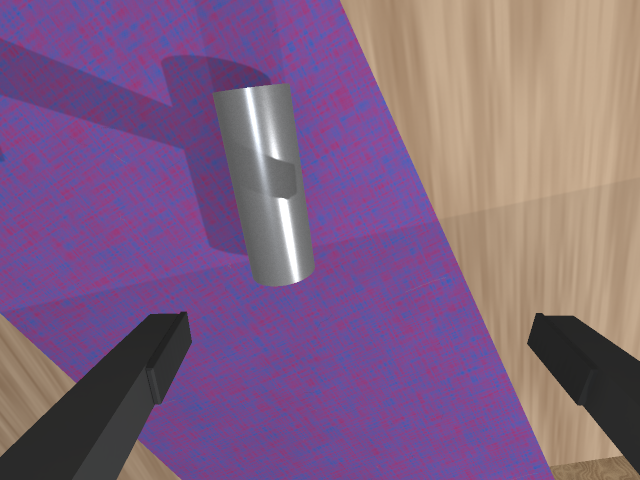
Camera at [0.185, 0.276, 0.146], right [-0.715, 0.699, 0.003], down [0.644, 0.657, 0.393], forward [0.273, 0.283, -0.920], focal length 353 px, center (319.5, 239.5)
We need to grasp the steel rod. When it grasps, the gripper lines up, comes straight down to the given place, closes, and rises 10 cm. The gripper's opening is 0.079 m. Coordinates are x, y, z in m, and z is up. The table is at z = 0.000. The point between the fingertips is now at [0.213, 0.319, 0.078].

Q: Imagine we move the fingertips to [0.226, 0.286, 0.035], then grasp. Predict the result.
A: The fingers miss it, and close on air.

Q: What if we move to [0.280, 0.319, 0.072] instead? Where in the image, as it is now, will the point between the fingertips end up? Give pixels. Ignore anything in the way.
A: [191, 443]

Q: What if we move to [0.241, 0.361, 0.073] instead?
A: [384, 451]

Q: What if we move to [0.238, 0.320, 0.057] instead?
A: [295, 332]

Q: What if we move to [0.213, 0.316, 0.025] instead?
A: [341, 232]

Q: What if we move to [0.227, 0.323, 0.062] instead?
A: [328, 327]

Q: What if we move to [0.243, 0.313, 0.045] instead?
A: [273, 306]

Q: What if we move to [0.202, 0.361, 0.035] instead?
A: [448, 304]
